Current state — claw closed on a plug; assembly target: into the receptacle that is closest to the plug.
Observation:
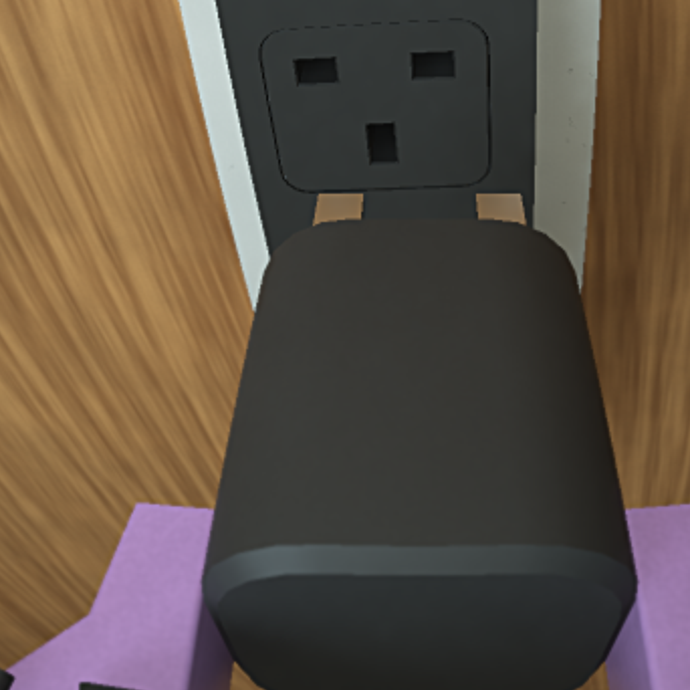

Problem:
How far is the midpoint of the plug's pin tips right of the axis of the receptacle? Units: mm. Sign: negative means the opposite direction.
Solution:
8

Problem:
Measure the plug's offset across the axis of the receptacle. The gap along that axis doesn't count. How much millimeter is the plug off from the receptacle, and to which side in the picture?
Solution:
8 mm to the right

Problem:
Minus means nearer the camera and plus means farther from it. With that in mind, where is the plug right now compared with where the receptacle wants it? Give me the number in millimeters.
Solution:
-3 mm

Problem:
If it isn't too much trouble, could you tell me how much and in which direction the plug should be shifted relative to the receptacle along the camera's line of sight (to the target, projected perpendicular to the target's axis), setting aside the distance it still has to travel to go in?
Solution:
3 mm away from the camera

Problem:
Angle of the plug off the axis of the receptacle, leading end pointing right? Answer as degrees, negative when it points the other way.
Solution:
-1

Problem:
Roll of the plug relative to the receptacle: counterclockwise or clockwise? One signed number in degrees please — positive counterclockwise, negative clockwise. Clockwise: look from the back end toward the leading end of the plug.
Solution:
-4

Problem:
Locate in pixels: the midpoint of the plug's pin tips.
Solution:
(419, 254)

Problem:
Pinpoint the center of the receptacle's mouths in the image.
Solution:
(379, 112)

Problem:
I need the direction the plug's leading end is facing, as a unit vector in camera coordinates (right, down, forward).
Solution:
[0.00, -0.54, 0.84]

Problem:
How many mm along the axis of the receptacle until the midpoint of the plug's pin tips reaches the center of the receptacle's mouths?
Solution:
43 mm

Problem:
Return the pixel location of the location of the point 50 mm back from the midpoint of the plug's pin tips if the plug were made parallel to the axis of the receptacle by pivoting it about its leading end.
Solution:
(413, 562)
